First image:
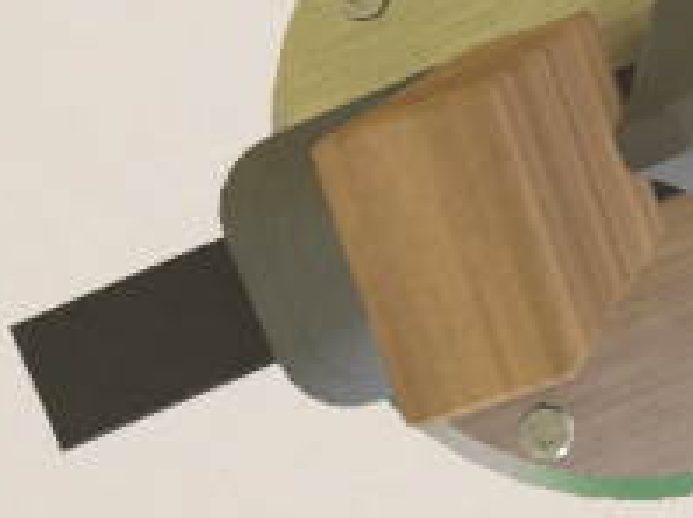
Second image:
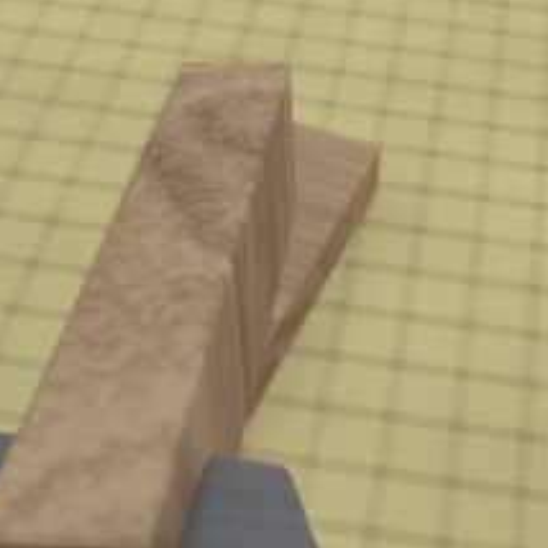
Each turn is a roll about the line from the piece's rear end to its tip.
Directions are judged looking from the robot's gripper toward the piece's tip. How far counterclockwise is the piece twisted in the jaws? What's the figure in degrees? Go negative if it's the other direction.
5
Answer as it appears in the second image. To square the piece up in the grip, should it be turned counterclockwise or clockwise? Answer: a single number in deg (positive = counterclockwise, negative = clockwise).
-5
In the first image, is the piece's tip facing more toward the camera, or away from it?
toward
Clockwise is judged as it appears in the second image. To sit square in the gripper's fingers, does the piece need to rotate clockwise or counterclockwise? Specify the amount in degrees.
clockwise, 5°
